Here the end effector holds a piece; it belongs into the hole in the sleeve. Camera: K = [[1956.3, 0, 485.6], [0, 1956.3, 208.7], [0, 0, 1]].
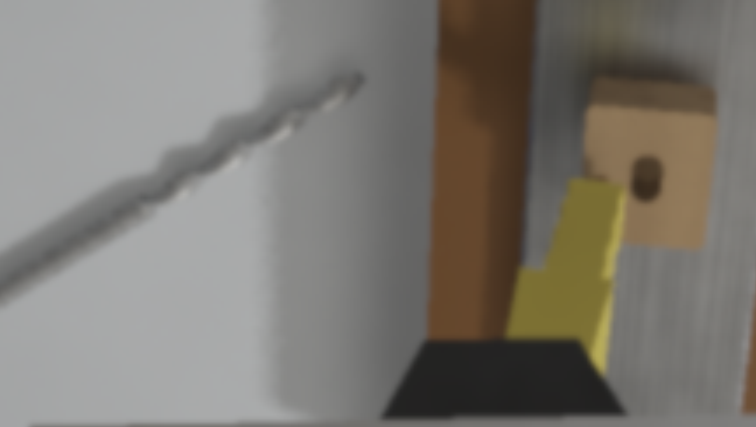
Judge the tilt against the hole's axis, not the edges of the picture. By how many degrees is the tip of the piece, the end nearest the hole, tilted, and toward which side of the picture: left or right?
3.1° to the right

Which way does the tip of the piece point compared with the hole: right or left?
Right

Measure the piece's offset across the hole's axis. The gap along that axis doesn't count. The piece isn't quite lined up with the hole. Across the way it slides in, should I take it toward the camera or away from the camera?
toward

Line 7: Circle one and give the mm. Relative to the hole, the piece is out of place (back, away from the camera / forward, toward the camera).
Back, away from the camera, 1.5 mm

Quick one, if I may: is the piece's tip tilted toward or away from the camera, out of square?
Away

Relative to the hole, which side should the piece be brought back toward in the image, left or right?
Right
